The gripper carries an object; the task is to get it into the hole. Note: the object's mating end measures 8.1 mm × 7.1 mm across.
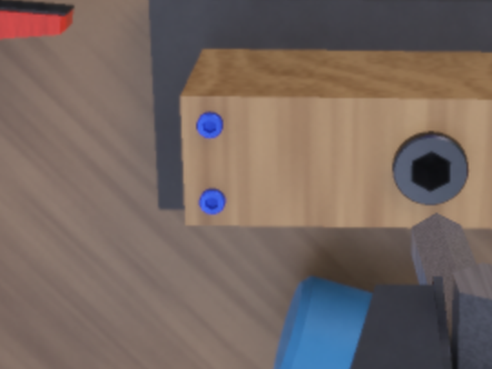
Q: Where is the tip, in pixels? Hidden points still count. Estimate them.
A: [435, 237]
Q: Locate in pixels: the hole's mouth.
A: [430, 171]
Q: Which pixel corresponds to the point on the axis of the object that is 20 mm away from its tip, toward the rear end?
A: [459, 310]
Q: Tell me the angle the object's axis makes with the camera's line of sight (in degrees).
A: 27
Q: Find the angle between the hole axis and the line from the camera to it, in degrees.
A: 25
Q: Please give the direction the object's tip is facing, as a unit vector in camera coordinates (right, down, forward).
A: [-0.08, -0.23, 0.97]
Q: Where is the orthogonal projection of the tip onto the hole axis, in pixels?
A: [451, 313]
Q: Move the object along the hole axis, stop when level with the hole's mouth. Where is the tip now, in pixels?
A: [418, 111]
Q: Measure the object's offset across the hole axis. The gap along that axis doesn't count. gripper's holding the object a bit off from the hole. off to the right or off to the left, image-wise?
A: to the left
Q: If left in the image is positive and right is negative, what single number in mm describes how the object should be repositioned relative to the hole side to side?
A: -0.7 mm
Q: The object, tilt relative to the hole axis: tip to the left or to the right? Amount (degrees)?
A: 5 deg left
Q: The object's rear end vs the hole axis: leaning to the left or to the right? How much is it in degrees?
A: 5 deg right
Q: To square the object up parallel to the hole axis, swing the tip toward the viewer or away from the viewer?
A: toward
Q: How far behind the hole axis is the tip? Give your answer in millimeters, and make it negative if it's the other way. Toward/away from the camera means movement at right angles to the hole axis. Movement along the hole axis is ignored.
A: -12.4
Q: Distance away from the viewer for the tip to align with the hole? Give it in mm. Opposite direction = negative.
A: 12.4
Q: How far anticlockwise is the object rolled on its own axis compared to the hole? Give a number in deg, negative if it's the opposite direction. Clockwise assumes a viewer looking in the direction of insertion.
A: 1
